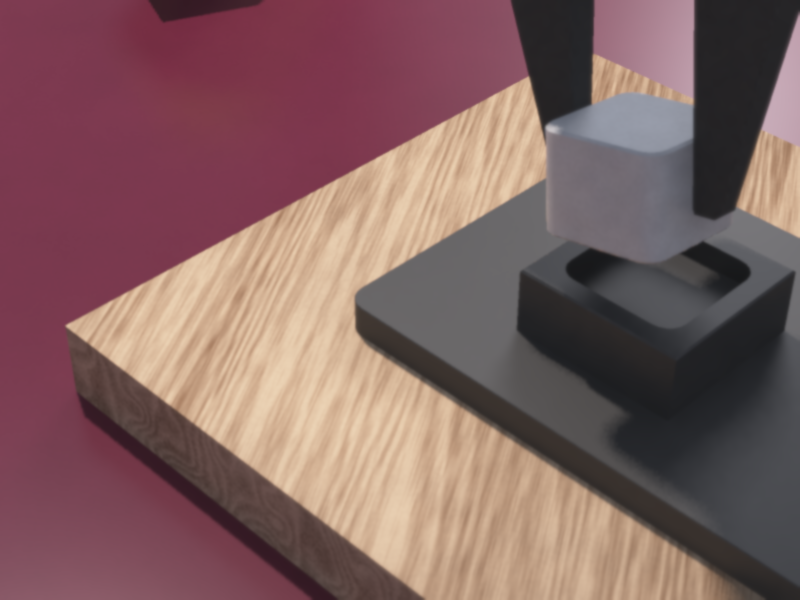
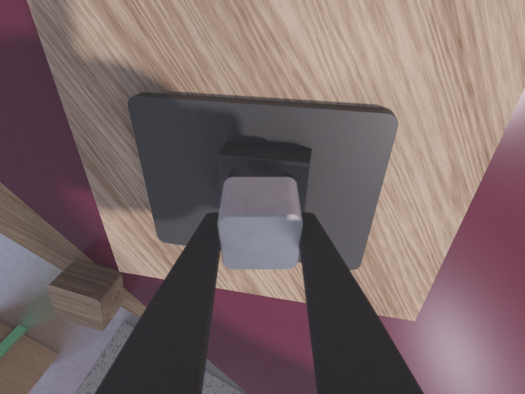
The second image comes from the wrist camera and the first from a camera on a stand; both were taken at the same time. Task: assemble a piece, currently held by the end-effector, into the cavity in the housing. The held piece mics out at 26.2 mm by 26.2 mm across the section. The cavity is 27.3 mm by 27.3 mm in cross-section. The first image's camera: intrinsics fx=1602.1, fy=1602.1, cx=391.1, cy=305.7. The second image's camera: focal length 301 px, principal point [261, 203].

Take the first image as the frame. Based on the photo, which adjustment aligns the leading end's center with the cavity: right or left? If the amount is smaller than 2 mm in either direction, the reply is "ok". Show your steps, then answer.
Leading end at [639, 227], cavity at [658, 270]
Gap along the axis ≈ 11.3 mm
Pushed straight in, it lands at [633, 277]
Its miss has a component of 23.4 px left
Scale that way ≈ 5.38 px/mm
Offset = 23.4 / 5.38 = 4.3 mm
So: Right
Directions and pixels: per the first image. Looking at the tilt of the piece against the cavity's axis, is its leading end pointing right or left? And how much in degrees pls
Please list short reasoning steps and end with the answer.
Leading end at [639, 227]
20 mm back along its center line: [640, 123]
If it were straight, that would be at [649, 134]
The difference has a component of 10.5 px left
At about 5.72 px/mm, that's 10.5 / 5.72 = 1.8 mm
Its tail end leans asin(1.8 / 20) = 5° that way, so its leading end points right
So: Right, 5 degrees
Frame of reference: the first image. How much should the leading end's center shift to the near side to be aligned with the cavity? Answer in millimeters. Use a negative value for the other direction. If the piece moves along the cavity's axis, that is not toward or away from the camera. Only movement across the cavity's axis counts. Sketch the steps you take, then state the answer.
The first image: leading end at [639, 227], cavity at [658, 270]
The second image: leading end at [260, 204], cavity at [261, 199]
Let g be the gap along the axis, d the offset away from the first image's camera, and s the offset to the right in the first image
s ≈ -4.3 mm
In the first image it looks 7.3 mm out along the axis: 0.8 g + 0.59 d + 0.01 s = 7.3
In the second image it looks 0.4 mm across the axis (right is positive): 0.77 d - 0.64 s = 0.4
Solving: g = 11.4 mm, d = -3.1 mm
So: -3.1
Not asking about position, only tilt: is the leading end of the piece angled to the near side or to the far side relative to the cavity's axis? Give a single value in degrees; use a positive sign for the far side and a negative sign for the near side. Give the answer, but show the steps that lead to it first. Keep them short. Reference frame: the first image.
If it were straight, the piece would be seen about 55° from end-on
It's seen about 67° from end-on
Its tail end leans 67 - 55 = 12° to the far side, so its leading end points to the near side
So: -12
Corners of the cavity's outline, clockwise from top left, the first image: [555, 269], [645, 211], [760, 270], [671, 334]
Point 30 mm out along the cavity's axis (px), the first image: [675, 134]
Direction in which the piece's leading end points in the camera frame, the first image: [0.05, 0.90, 0.43]
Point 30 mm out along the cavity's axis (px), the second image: [243, 246]
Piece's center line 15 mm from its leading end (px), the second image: [260, 233]
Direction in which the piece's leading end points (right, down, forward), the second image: [0.00, -0.64, 0.77]
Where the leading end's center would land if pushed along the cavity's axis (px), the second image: [265, 189]
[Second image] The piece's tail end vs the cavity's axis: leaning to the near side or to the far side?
Far side
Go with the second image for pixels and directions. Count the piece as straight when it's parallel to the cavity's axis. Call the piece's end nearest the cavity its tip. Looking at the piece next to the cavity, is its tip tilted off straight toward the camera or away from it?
Its tip is tilted off toward the camera.
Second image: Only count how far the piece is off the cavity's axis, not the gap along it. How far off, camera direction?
5.3 mm too close to the camera.
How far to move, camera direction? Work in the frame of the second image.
5.3 mm away from the camera.
